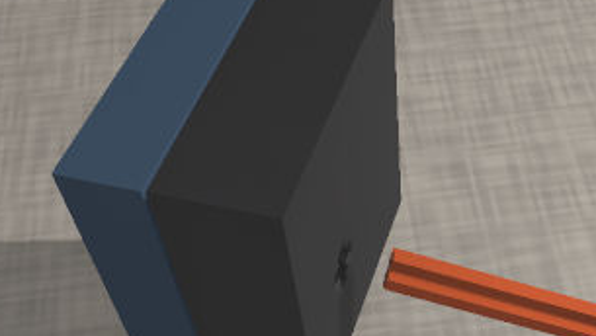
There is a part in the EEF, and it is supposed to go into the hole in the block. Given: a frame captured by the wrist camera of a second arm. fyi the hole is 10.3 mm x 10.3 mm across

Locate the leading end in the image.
(388, 268)

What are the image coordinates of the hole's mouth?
(343, 264)

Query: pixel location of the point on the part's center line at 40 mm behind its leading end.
(559, 314)

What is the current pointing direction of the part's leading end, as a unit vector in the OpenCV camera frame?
[-0.95, -0.25, -0.17]

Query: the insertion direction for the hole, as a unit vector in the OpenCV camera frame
[-0.97, -0.21, 0.13]

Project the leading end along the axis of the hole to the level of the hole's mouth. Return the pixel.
(348, 260)

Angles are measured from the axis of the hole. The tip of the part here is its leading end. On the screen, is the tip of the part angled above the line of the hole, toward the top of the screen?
Yes

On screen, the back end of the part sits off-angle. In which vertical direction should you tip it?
Up

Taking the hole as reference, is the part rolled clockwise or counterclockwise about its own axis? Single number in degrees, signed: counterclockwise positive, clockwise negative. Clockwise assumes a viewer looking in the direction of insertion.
-4

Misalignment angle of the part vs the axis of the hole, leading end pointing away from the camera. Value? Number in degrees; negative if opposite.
-18

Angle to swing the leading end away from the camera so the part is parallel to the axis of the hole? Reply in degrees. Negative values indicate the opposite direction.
18

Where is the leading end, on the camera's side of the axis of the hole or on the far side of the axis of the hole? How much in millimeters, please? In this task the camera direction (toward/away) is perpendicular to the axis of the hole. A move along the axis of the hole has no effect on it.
far side, 4 mm

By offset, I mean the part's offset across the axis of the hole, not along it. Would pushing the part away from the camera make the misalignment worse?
Yes
